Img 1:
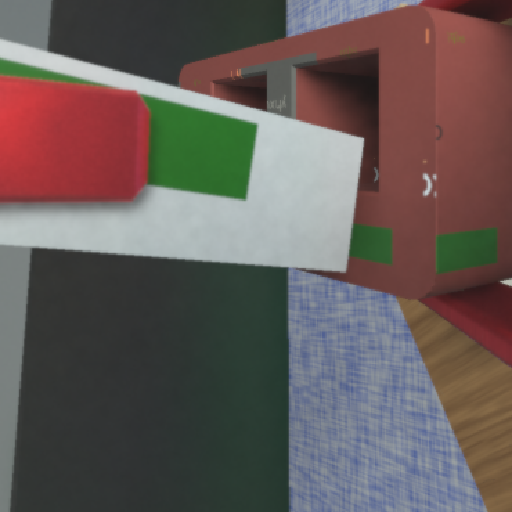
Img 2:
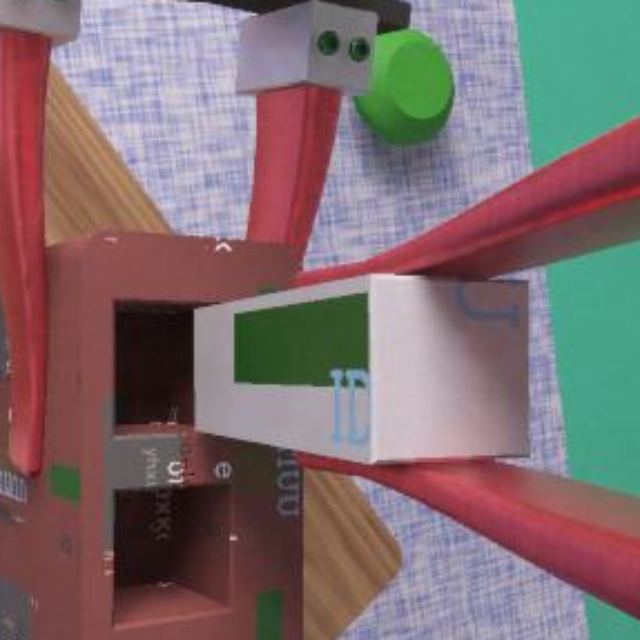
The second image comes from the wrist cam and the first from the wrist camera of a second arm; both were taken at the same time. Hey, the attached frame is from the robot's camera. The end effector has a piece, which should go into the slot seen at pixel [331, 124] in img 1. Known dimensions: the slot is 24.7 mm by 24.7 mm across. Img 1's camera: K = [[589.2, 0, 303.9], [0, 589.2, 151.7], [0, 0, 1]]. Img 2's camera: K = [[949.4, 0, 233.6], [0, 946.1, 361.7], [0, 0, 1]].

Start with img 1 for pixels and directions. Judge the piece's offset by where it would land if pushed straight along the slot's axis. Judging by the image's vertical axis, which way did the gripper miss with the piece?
Down
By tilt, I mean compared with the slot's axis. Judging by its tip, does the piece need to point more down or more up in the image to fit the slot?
up
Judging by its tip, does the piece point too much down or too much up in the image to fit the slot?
down
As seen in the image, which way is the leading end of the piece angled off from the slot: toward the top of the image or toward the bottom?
bottom
